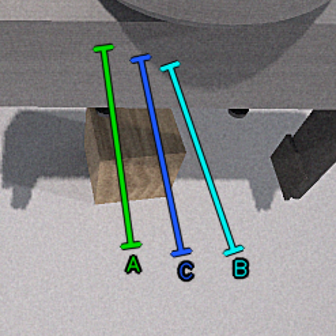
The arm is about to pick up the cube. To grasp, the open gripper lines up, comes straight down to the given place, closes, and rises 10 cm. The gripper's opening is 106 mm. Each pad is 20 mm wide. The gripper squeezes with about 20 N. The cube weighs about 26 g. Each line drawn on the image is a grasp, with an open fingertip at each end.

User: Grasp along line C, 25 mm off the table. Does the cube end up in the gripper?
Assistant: Yes
